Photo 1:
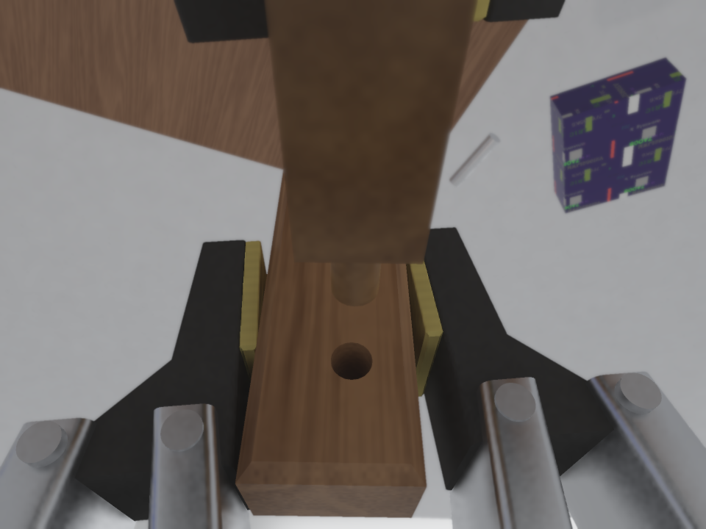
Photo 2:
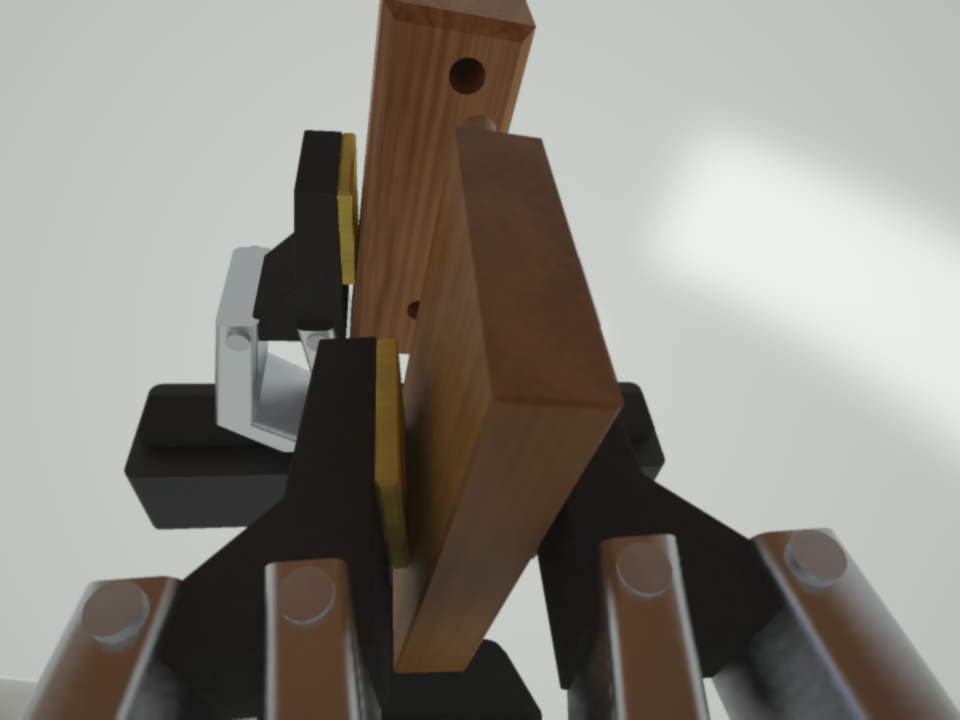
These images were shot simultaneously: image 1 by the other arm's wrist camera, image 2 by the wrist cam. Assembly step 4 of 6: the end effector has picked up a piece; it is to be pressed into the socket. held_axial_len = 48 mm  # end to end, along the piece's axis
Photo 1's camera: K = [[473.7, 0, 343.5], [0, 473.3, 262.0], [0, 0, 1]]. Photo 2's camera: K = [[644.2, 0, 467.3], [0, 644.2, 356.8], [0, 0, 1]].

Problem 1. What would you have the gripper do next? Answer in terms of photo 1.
It's lined up and straight, so push it straight in.
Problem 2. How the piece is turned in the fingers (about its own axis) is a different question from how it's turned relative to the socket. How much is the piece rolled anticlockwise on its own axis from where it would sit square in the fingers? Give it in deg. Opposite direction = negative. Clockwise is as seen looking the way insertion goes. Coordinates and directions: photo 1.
-10.6
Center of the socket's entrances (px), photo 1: (351, 230)
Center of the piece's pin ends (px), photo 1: (354, 153)
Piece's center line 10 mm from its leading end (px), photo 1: (356, 82)
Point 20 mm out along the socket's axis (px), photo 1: (355, 117)
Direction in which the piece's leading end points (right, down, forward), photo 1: [-0.01, 0.65, 0.76]
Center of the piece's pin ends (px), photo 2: (445, 270)
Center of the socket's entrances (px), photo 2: (440, 211)
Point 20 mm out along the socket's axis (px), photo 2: (448, 292)
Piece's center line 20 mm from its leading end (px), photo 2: (454, 370)
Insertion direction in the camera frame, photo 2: [-0.08, -0.74, 0.67]
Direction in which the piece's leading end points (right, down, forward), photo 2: [-0.08, -0.74, 0.67]
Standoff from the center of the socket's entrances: 14.7 mm
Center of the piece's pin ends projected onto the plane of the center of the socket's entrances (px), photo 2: (440, 212)
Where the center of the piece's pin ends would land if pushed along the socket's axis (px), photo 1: (351, 231)
